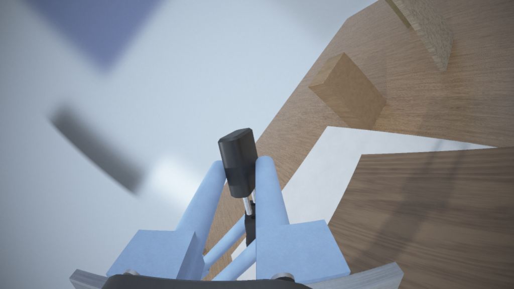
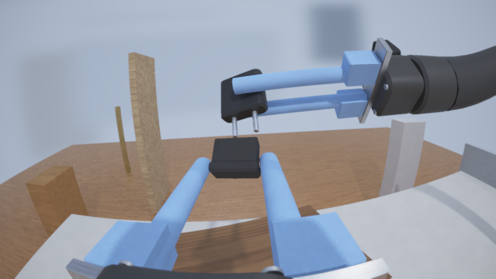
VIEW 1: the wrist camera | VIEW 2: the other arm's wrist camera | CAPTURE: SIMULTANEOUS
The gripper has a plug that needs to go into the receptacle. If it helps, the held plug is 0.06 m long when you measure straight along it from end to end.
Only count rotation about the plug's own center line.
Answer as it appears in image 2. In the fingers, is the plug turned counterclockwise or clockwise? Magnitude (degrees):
14° counterclockwise
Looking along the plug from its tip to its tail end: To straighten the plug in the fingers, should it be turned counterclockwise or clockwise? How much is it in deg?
14° clockwise
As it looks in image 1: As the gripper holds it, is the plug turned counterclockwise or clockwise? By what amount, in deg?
14° clockwise
